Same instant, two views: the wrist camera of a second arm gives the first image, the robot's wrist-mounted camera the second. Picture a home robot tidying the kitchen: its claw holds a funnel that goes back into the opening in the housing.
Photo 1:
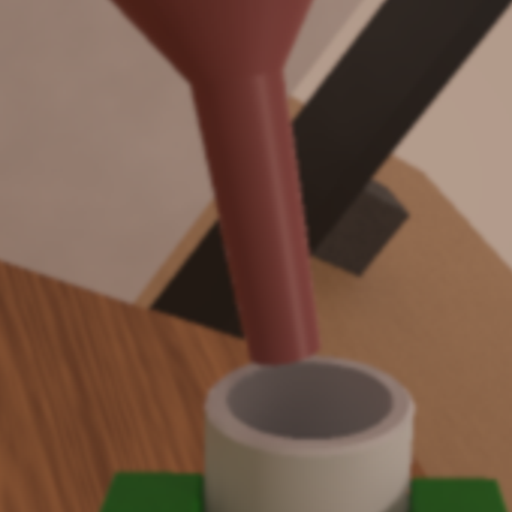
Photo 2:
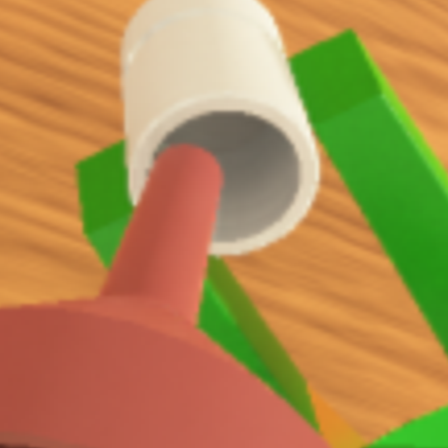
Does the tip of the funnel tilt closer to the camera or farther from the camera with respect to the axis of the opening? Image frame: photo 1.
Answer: closer
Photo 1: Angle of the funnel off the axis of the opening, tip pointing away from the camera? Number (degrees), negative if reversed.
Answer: -6
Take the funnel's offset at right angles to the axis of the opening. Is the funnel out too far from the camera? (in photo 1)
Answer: Yes
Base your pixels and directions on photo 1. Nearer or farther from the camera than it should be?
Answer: farther
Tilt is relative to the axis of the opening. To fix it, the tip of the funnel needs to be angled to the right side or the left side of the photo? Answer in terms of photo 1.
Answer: It needs to be angled to the left side.
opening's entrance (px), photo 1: [310, 397]
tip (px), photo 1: [285, 352]
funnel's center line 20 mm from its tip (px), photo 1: [245, 124]
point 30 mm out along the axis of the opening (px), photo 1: [321, 39]
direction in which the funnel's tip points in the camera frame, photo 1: [0.16, 0.97, 0.16]
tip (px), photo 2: [186, 175]
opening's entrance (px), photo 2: [224, 178]
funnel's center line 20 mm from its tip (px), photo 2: [148, 306]
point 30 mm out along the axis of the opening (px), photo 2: [264, 388]
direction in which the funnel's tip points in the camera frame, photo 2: [0.21, -0.42, 0.88]
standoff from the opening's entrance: 2.6 mm
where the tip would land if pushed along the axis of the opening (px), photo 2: [184, 161]
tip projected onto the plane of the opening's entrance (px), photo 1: [284, 379]
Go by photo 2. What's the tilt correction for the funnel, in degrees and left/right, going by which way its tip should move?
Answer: 12° left
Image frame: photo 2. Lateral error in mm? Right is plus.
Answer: -3.2 mm
